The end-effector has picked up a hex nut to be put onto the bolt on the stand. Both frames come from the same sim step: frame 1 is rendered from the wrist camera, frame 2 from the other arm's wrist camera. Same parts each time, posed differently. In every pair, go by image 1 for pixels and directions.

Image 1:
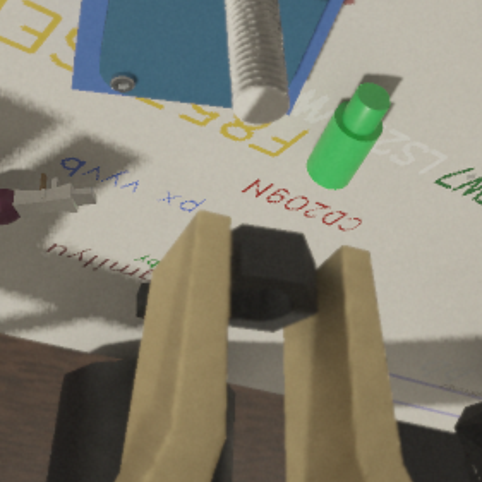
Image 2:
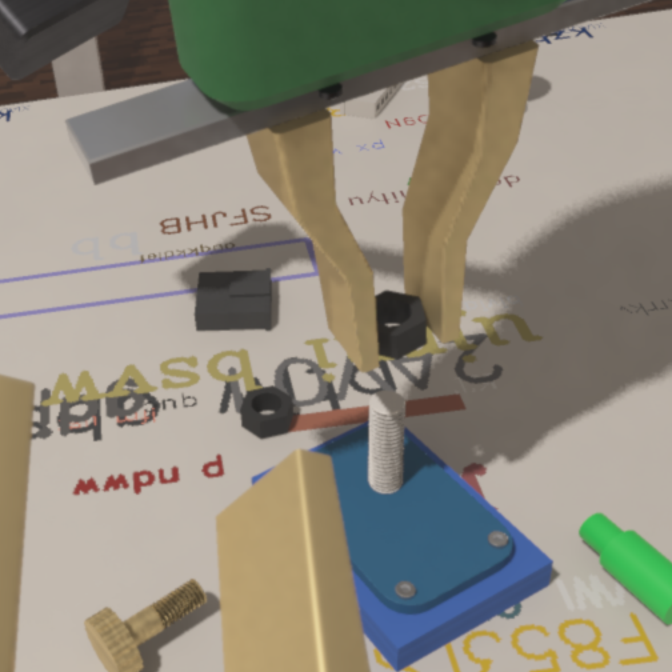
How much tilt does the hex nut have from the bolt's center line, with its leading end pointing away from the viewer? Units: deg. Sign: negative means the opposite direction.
2
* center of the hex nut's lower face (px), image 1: (258, 254)
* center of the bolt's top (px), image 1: (261, 107)
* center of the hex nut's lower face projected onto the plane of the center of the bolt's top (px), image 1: (248, 119)

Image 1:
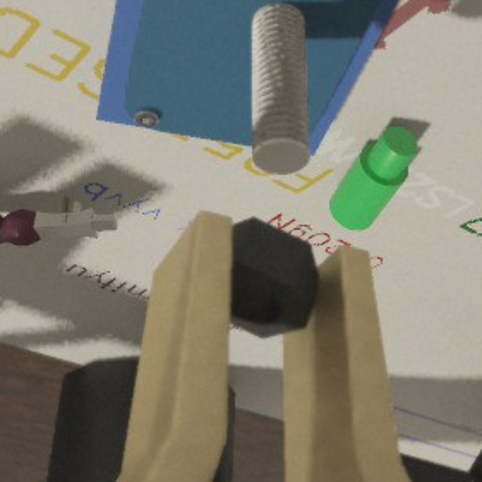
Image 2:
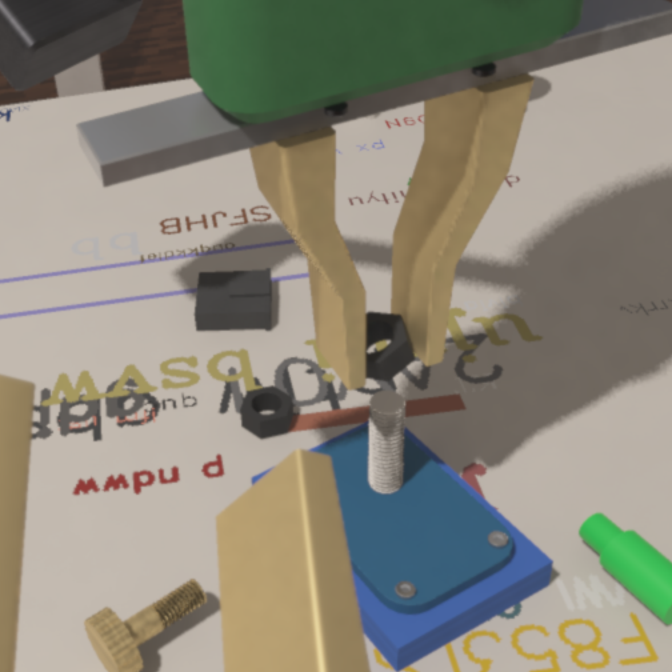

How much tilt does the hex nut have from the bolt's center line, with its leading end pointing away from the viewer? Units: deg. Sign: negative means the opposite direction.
9
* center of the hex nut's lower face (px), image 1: (267, 257)
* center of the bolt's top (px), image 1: (281, 159)
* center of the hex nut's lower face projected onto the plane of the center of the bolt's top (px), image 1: (266, 159)

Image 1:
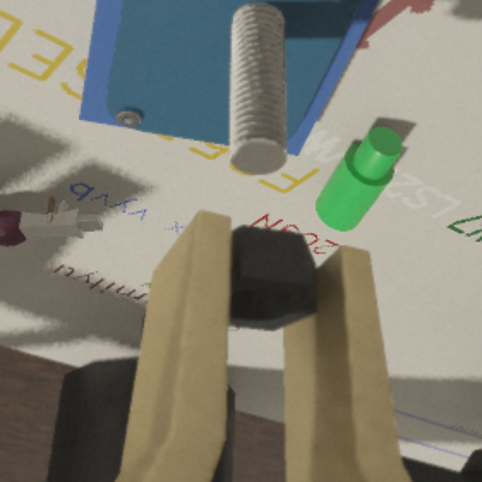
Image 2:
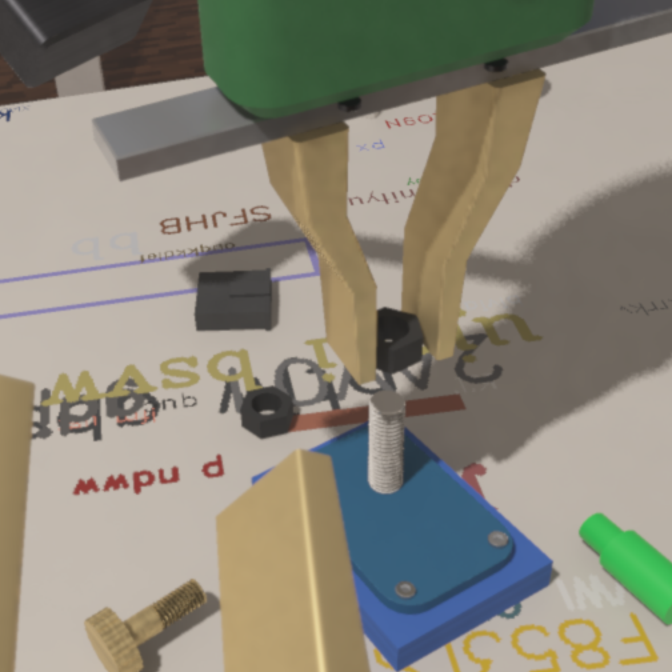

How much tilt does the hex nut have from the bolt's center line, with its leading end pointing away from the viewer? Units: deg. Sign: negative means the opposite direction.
0
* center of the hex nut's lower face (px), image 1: (258, 254)
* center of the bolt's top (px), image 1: (258, 159)
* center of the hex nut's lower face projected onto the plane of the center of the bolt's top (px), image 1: (258, 159)

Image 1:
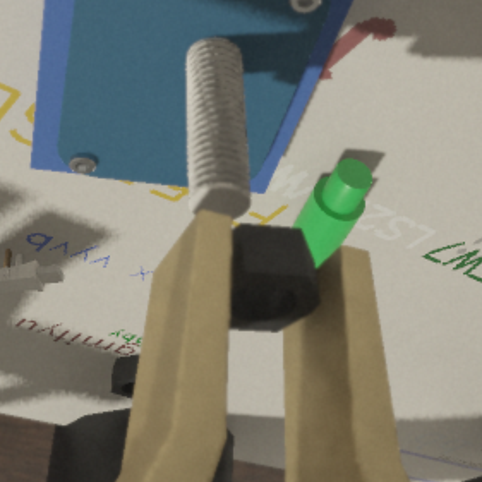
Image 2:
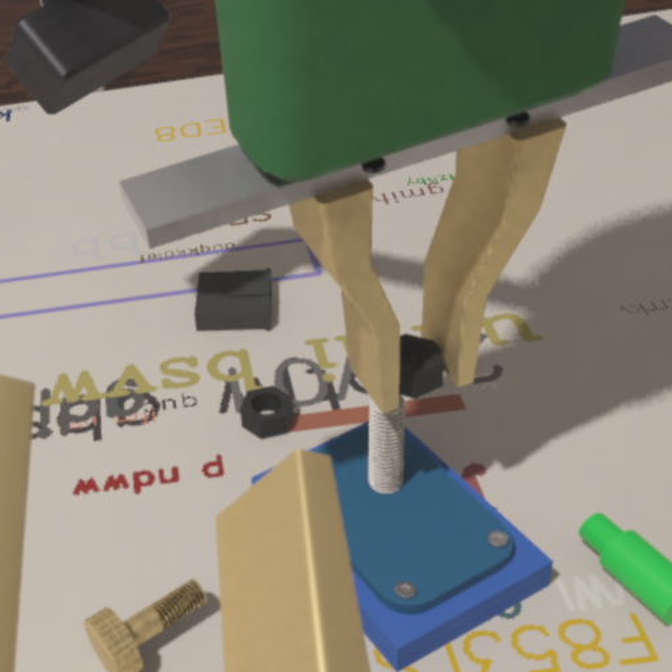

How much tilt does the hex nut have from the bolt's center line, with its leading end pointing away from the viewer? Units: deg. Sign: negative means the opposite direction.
2
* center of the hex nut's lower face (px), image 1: (257, 254)
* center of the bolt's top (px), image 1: (220, 205)
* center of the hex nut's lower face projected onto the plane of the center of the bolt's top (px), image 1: (254, 216)

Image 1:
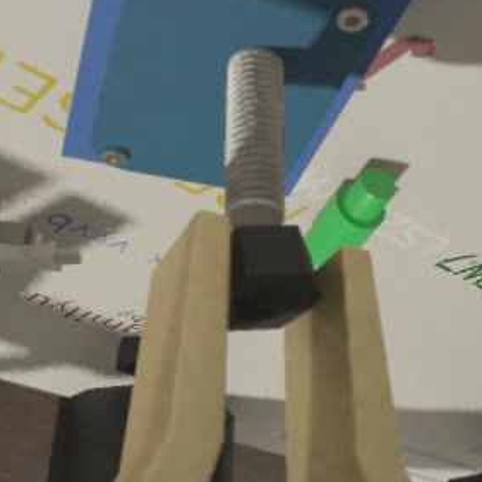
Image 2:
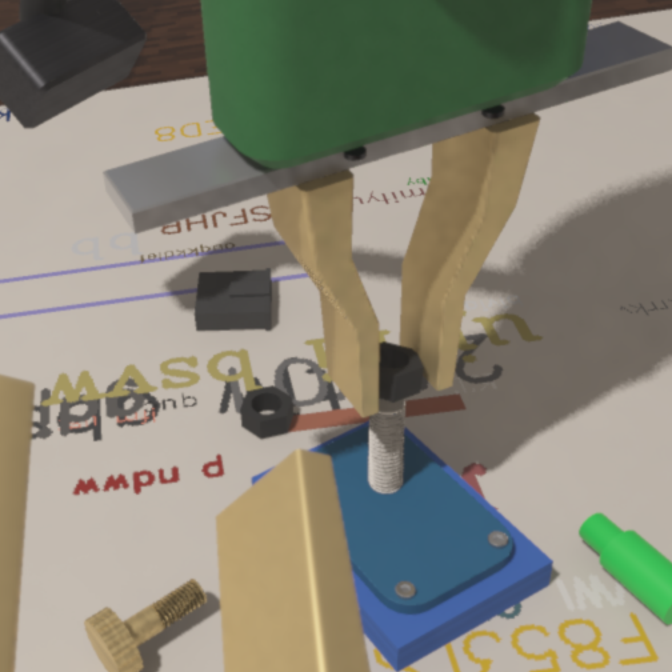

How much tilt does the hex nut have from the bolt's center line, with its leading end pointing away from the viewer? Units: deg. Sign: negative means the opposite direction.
2
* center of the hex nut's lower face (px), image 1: (253, 254)
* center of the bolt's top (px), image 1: (254, 219)
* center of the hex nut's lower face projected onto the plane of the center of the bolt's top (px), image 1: (254, 219)

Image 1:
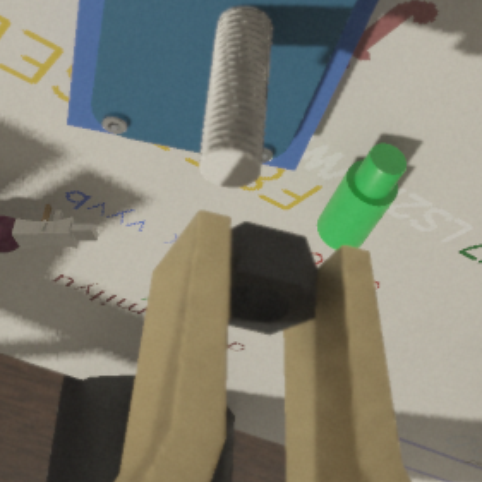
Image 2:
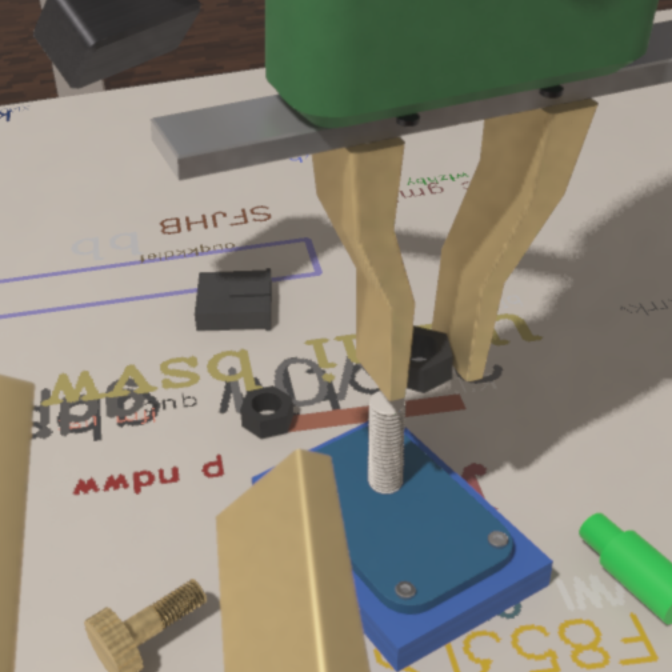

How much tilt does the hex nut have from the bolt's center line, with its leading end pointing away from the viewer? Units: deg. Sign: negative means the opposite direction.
2
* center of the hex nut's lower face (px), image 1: (261, 255)
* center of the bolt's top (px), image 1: (230, 170)
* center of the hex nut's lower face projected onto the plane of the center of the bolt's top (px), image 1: (265, 195)
